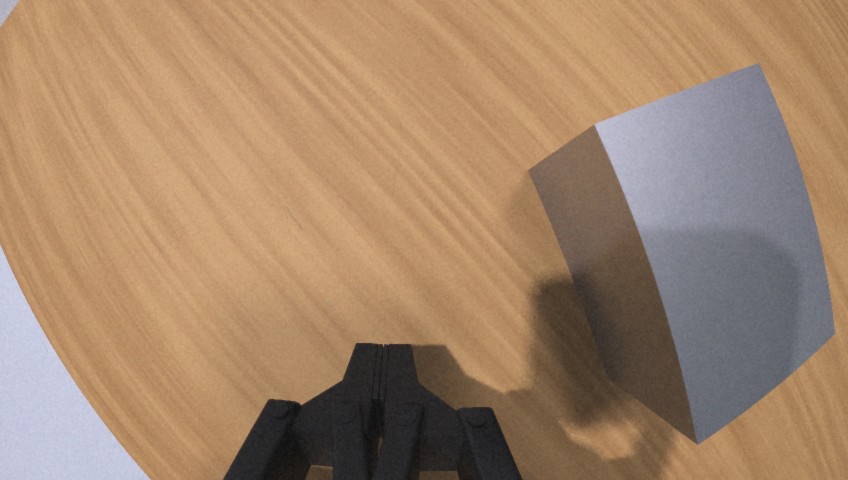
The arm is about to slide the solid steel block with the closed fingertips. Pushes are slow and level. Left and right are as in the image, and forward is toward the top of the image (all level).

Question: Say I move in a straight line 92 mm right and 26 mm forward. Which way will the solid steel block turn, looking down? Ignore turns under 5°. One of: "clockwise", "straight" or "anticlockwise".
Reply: anticlockwise

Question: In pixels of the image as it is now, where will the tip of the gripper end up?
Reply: (695, 266)

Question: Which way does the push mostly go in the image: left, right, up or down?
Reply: right
